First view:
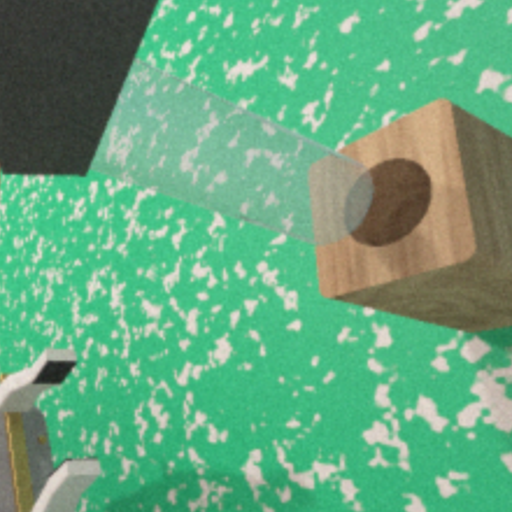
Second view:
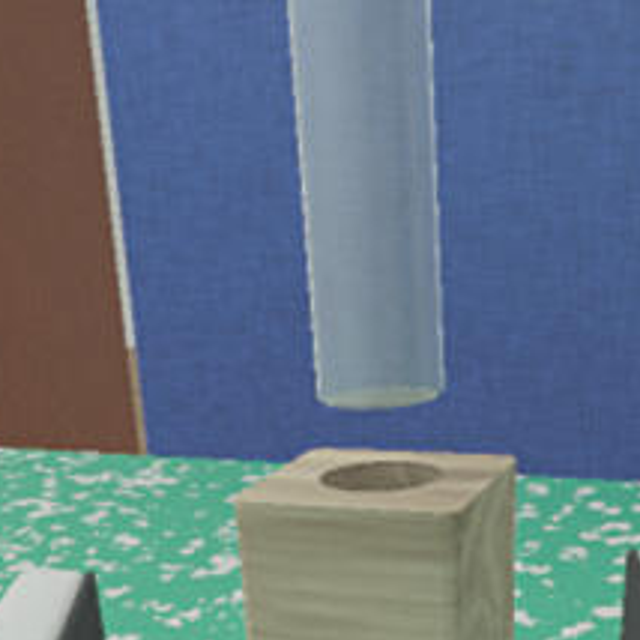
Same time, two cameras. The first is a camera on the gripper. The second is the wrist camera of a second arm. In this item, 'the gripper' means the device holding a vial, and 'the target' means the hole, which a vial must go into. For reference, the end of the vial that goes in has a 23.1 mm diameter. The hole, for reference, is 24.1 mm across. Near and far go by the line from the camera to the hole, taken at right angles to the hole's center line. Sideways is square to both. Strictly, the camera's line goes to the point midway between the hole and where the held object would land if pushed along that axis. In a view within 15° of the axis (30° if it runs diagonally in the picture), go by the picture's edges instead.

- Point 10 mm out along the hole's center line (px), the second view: (378, 424)
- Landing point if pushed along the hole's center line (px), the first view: (369, 216)
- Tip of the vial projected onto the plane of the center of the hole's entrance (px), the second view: (384, 482)
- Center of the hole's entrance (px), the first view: (384, 202)

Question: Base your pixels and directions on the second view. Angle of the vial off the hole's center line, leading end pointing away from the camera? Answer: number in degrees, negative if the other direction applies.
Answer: -0.5
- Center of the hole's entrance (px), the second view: (381, 475)
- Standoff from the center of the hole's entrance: 16.0 mm
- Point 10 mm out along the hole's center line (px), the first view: (361, 193)
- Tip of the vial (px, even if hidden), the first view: (332, 203)
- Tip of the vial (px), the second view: (381, 397)

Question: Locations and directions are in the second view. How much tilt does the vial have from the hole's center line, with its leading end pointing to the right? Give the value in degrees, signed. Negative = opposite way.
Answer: +1.0

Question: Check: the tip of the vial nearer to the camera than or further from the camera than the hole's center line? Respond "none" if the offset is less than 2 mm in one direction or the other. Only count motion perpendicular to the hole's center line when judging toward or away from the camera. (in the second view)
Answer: Nearer

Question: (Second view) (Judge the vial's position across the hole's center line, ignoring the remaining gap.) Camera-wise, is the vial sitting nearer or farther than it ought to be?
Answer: nearer
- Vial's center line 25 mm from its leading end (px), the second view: (373, 253)
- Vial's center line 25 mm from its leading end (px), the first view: (266, 177)

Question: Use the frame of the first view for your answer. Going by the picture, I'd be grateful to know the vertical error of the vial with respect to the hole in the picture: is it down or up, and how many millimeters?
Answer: Down, 4.7 mm
